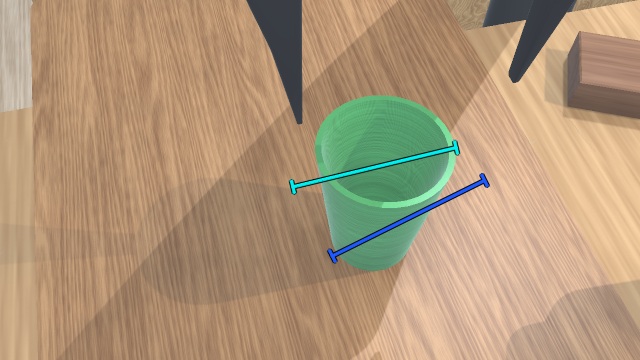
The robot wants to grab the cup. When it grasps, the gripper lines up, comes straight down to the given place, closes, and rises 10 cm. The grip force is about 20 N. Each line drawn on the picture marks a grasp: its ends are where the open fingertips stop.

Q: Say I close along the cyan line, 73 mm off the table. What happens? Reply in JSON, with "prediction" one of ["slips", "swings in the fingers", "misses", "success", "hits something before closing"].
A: {"prediction": "success"}
